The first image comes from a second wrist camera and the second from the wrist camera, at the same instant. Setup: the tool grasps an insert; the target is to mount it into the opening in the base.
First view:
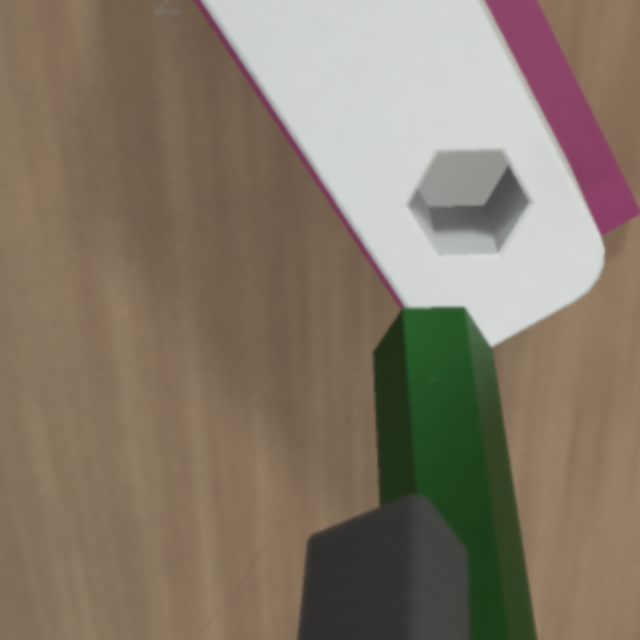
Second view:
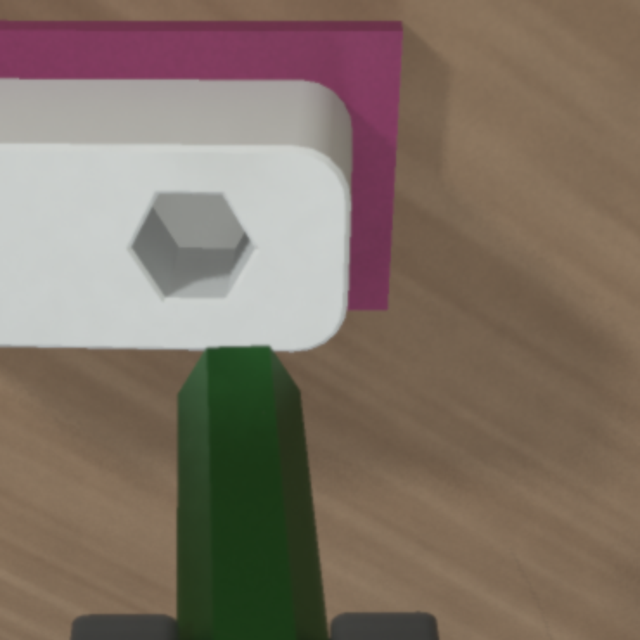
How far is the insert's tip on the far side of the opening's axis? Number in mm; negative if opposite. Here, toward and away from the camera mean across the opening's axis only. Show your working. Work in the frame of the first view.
The first view: tip at (432, 351), opening at (469, 206)
The second view: tip at (239, 392), opening at (192, 249)
Let g be the gap along the axis, d the offset away from the first view's camera, and s the offset to the right in the first view
s ≈ -8.1 mm
In the first view it looks 15.3 mm out along the axis: 0.4 g + 0.92 d + 0.06 s = 15.3
In the second view it looks 9.6 mm across the axis (right is positive): 1.0 d + 0.05 s = 9.6
Solving: g = 16.5 mm, d = 10.0 mm
So: 10.0
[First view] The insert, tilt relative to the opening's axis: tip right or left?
Right
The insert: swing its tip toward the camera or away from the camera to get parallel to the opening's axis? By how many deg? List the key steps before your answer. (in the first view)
If it were straight, the insert would be seen about 29° from end-on
It's seen about 37° from end-on
Its tail end leans 37 - 29 = 8° away from the camera, so its tip points toward the camera
So: 8° away
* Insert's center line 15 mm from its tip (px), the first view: (440, 430)
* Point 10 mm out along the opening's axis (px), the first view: (477, 239)
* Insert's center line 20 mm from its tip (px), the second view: (244, 495)
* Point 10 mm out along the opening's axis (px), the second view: (183, 283)
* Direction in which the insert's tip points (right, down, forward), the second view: [-0.04, -0.70, 0.72]
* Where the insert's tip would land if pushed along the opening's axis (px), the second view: (248, 329)
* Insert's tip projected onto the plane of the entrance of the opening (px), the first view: (423, 290)
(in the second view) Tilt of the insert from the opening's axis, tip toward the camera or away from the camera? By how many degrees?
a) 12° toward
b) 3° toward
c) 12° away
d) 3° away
b
